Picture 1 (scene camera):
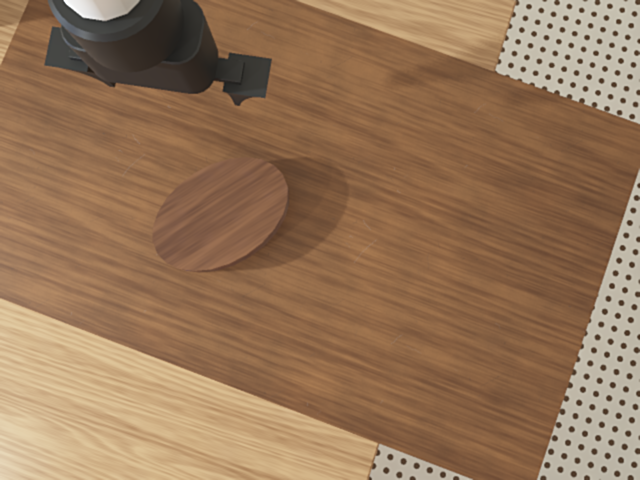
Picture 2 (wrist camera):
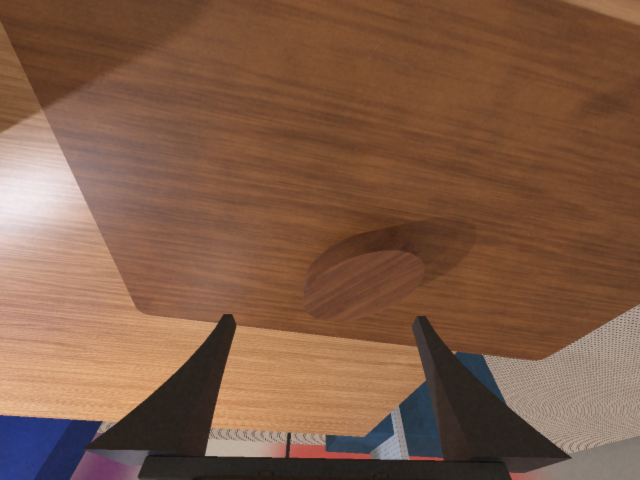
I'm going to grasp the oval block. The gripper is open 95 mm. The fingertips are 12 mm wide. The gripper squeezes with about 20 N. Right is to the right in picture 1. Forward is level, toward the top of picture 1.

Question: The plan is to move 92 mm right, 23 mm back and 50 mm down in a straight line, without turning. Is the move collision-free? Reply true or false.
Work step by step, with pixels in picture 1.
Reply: Path of the gripper's tip: (176, 89) to (296, 135)
Height above the table: 113 mm to 63 mm
Nothing is in the way.
Answer: true
